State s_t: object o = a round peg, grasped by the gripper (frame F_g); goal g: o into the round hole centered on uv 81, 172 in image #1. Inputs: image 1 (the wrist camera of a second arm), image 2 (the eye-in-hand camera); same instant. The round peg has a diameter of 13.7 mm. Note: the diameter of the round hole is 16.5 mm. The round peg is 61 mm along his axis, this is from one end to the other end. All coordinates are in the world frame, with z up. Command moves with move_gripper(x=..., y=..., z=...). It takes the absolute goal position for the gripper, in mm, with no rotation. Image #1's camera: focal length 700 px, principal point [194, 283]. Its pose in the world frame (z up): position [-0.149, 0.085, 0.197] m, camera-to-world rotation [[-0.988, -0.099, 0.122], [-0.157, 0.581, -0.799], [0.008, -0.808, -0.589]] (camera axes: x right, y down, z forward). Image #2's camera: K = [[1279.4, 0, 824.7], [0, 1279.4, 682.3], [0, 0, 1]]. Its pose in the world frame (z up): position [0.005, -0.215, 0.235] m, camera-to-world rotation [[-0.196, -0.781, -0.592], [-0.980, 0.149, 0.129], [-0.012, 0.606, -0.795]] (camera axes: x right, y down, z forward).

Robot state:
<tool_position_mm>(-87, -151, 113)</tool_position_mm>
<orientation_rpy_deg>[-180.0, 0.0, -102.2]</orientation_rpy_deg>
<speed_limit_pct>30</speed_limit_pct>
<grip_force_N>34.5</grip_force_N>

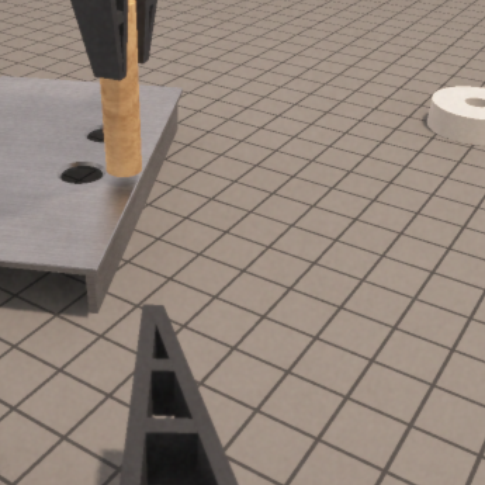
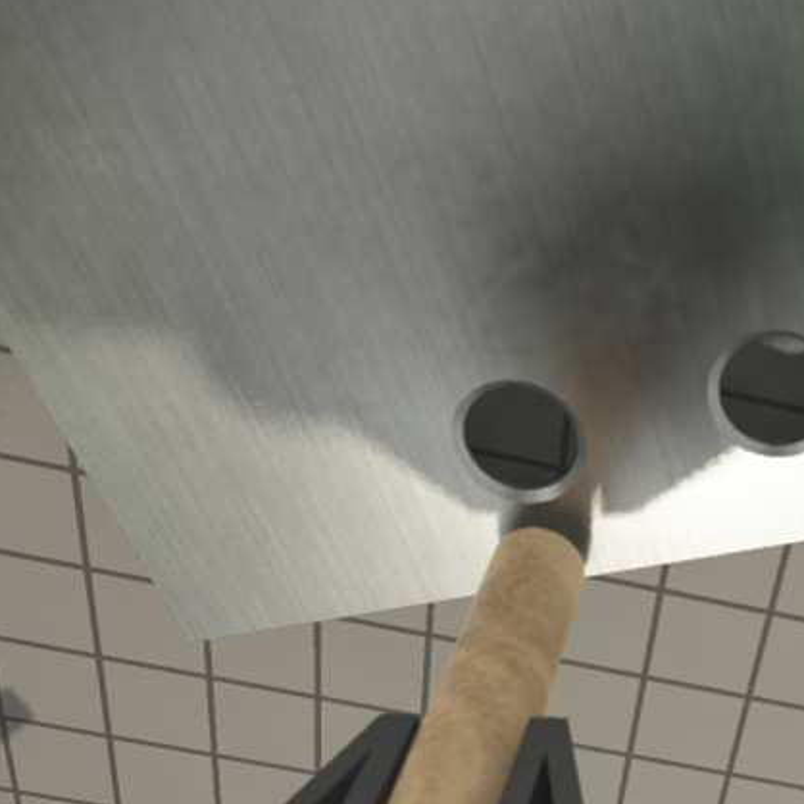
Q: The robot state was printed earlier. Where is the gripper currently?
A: (-87, -151, 113)

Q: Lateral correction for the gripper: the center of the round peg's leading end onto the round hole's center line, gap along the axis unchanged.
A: move_gripper(x=-69, y=-153, z=113)

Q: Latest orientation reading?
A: [-180.0, 0.0, -102.2]
